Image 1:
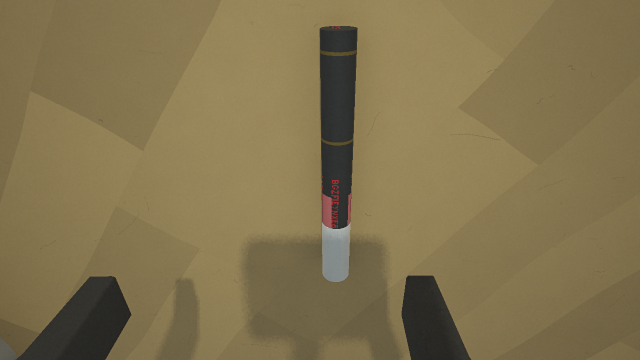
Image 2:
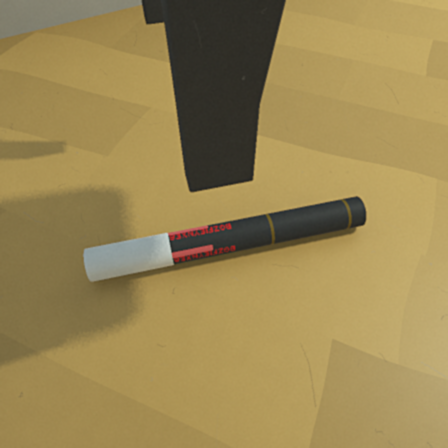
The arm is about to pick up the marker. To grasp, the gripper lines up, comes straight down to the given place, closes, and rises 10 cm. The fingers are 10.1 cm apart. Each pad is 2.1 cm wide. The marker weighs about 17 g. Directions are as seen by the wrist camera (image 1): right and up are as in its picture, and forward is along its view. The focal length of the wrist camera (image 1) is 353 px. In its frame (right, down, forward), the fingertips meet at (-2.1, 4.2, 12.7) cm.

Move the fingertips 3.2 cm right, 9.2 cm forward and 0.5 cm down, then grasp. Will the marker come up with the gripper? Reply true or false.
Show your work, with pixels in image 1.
Open fingertips: (256, 256) and (419, 256)
Their height above the table: 0.3 cm
Way in: clear.
The fingers overlap it by 1.3 cm from their tips.
Width at the pads: 1.5 cm
Once gripped, the pads press on it head-on.
Weight: about 17 g
Center of mass: (336, 174), 6.2 cm horizontally from the middle of where it's gripped
The pads can hold that.
Answer: true
